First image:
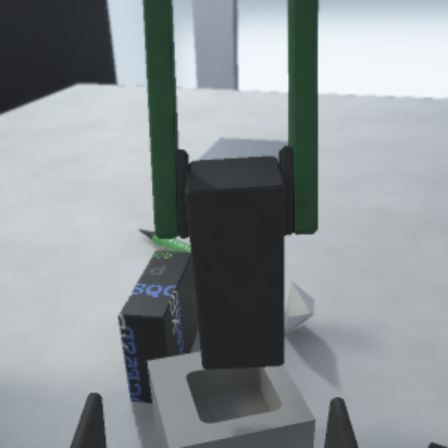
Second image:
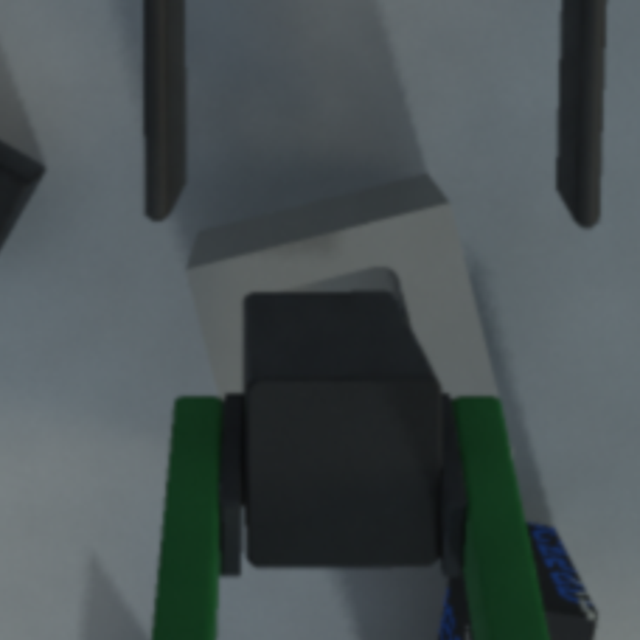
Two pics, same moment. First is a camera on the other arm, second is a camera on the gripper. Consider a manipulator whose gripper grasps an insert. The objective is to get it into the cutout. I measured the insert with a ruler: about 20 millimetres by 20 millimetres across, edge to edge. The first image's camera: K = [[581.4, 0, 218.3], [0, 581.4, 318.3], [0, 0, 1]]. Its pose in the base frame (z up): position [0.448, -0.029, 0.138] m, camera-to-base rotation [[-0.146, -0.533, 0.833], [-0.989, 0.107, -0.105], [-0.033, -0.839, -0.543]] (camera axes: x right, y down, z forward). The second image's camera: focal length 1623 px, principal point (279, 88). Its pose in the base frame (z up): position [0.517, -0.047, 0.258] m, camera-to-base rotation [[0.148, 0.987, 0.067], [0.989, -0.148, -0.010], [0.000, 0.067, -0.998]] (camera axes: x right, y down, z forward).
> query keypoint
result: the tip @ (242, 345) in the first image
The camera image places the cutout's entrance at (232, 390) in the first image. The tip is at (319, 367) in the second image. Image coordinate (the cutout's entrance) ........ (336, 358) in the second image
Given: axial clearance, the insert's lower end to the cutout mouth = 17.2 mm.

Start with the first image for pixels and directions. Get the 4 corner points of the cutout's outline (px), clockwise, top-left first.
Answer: (184, 372), (259, 359), (285, 408), (201, 425)
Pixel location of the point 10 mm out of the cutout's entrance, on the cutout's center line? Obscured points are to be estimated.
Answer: (231, 360)
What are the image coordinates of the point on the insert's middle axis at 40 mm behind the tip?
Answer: (234, 195)
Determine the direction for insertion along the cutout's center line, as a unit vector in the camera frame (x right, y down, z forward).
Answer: [0.03, 0.84, 0.54]
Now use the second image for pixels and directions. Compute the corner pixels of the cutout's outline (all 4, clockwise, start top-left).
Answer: (238, 301), (394, 261), (434, 415), (278, 454)
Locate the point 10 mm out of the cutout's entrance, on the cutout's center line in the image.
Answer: (339, 376)
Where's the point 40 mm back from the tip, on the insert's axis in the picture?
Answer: (340, 458)
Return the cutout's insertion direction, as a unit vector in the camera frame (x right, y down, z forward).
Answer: [0.00, -0.07, 1.00]
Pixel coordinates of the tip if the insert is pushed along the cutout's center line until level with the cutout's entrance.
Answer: (316, 337)
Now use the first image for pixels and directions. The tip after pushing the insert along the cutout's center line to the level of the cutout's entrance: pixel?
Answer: (242, 396)
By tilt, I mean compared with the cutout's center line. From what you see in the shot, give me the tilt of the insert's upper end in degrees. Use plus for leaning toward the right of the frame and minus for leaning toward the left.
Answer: -1.7°
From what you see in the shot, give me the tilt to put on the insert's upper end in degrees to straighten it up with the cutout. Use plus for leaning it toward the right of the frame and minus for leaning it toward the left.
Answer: 1.7°
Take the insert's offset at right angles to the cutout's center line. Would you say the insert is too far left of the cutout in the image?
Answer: No
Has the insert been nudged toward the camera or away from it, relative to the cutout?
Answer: Toward it
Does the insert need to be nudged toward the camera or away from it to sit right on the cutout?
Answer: Away from it
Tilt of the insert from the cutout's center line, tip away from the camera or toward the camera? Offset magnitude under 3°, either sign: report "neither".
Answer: neither
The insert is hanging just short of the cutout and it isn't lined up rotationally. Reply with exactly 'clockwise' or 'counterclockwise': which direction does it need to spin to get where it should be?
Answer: counterclockwise
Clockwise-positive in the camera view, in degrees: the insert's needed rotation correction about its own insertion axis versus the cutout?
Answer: -14.3°
